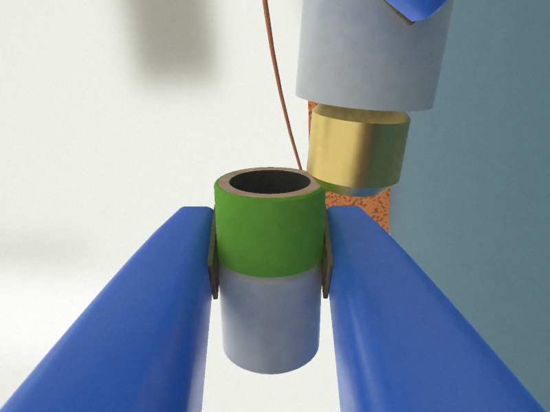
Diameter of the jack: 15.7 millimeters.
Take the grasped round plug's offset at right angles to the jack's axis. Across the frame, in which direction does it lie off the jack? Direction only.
right
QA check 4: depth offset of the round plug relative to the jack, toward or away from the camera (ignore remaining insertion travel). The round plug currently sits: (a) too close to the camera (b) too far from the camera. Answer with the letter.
a
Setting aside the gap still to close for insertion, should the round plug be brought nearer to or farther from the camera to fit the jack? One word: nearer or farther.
farther
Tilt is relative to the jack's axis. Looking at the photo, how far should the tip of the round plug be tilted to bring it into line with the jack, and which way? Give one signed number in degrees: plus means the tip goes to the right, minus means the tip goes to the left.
4°
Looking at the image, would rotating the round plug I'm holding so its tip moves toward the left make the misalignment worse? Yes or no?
Yes
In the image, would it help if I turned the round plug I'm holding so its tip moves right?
Yes
